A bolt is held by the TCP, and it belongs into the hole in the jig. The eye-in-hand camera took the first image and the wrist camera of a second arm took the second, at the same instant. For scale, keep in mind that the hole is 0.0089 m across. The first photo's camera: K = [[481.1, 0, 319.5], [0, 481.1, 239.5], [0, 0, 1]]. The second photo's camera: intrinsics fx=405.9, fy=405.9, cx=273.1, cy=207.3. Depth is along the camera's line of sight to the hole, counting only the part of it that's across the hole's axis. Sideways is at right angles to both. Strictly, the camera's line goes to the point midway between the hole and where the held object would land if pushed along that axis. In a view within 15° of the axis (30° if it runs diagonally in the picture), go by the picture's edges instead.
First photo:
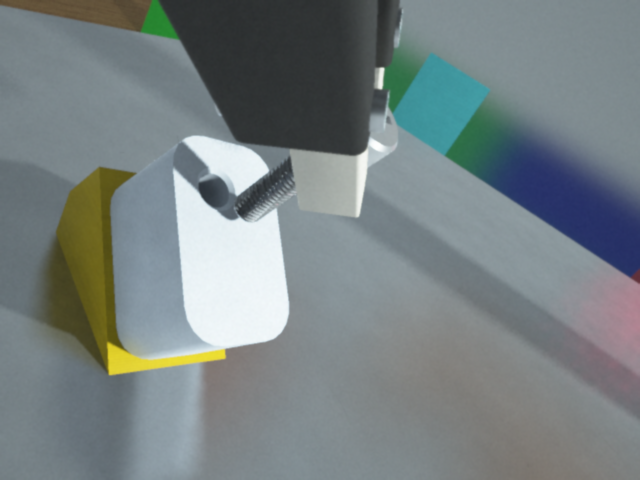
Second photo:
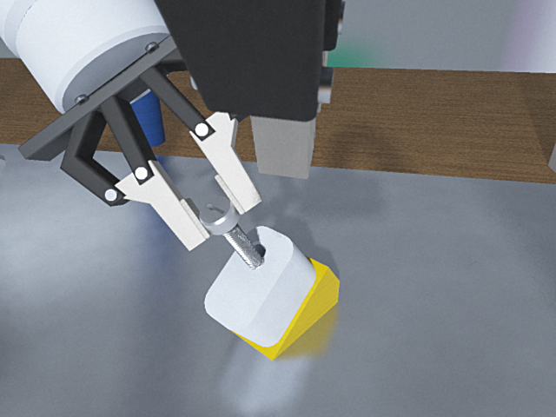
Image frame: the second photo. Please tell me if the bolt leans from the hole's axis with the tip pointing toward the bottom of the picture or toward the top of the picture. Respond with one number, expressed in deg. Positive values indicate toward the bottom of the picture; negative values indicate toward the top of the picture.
7
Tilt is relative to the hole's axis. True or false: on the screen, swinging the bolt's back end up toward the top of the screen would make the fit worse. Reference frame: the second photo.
True
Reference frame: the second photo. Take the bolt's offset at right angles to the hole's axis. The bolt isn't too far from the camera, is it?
No, it isn't.
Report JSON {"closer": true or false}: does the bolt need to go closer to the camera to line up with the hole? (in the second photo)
{"closer": false}
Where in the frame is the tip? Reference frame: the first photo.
(246, 209)
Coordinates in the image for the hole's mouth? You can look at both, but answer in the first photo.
(216, 188)
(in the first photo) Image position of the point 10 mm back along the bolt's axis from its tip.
(271, 190)
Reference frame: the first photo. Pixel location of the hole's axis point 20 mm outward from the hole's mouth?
(270, 159)
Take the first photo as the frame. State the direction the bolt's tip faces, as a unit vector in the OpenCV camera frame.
[-0.67, 0.38, 0.64]
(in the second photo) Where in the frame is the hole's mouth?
(256, 251)
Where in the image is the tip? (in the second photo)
(255, 262)
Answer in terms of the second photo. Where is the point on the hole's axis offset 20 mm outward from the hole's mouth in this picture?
(237, 233)
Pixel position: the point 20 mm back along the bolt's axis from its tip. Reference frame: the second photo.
(238, 239)
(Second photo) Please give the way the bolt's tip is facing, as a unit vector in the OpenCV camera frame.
[0.35, 0.60, 0.71]
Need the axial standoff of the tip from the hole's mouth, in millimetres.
3.4
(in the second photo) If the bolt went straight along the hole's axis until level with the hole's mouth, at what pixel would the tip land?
(258, 265)
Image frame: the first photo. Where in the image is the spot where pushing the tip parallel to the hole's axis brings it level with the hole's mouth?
(238, 213)
